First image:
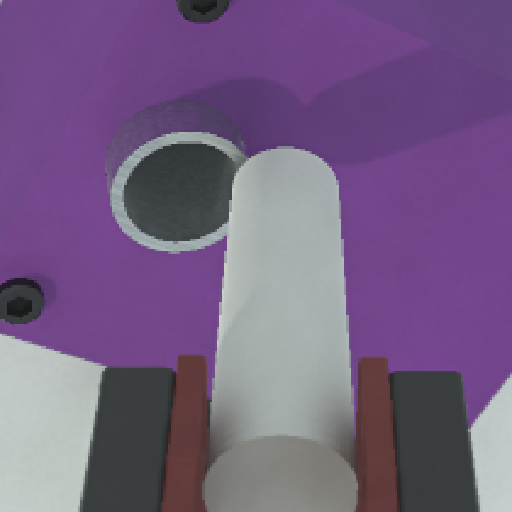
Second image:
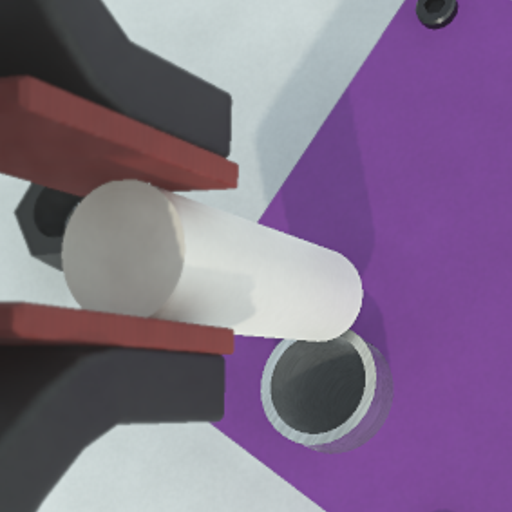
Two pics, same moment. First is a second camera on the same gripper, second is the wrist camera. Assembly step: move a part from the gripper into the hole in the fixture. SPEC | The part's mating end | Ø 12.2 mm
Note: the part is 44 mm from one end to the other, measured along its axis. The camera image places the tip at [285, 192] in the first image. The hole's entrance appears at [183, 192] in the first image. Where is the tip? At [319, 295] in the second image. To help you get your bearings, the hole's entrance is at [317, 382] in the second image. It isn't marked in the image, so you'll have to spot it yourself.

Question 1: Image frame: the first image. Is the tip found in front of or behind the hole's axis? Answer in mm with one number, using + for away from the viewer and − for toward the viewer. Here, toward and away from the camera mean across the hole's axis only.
2.4

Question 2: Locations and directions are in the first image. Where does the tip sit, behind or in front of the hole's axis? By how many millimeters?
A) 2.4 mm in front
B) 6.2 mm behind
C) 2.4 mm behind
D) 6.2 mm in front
C

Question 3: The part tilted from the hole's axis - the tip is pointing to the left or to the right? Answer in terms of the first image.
Right

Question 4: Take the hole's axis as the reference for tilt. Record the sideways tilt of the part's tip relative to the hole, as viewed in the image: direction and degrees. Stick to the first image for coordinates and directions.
Right, 12°

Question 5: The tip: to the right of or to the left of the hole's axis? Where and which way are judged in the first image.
Right

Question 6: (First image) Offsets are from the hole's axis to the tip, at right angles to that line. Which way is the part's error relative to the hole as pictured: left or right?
Right

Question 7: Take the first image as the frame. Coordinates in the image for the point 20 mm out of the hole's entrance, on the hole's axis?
[213, 309]

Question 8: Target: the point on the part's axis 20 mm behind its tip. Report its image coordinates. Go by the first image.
[283, 311]

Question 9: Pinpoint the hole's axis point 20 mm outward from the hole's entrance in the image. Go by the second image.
[244, 341]

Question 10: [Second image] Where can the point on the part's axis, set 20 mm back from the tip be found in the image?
[245, 279]

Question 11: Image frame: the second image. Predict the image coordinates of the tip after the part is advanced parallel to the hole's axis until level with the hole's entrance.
[325, 300]

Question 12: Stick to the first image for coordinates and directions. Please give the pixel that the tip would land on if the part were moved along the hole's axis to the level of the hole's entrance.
[281, 181]
